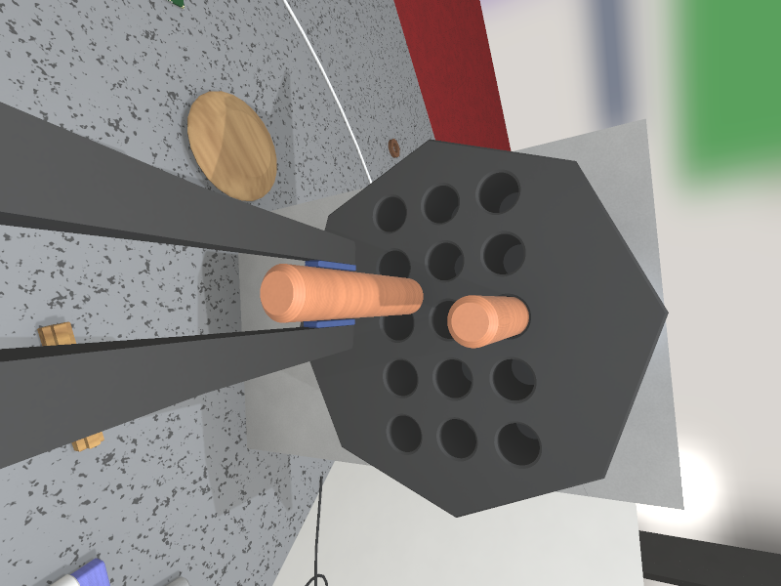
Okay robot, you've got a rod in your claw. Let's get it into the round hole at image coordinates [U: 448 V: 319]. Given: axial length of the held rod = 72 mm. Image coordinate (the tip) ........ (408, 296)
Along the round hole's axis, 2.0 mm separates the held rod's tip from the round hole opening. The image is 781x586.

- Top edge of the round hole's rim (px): (447, 300)
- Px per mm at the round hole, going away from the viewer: 2.5
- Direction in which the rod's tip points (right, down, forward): [0.45, 0.01, 0.89]
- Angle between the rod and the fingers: 2°
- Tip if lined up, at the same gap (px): (446, 320)
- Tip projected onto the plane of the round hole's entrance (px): (410, 296)

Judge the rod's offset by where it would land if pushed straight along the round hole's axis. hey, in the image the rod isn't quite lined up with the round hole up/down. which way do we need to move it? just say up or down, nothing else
down

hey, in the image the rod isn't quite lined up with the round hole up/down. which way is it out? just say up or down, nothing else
up

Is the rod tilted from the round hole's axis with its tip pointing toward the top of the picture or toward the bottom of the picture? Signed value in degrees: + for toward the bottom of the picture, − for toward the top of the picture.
0

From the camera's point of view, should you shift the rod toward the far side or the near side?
The near side

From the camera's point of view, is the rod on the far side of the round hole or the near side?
The far side

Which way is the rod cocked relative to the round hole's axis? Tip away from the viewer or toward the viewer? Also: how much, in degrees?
Away, 2°

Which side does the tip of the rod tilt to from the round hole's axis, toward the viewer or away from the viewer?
Away
